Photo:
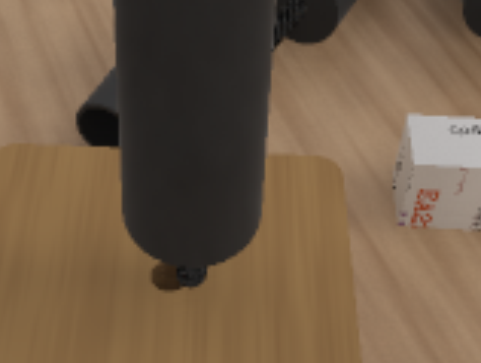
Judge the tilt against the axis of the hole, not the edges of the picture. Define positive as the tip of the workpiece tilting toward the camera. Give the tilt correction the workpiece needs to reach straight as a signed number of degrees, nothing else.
10
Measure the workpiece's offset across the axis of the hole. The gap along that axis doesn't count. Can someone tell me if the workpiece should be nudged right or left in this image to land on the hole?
It should be nudged left.
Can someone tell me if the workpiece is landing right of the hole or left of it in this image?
It's landing right of it.
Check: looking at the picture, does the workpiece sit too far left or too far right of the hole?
Too far right
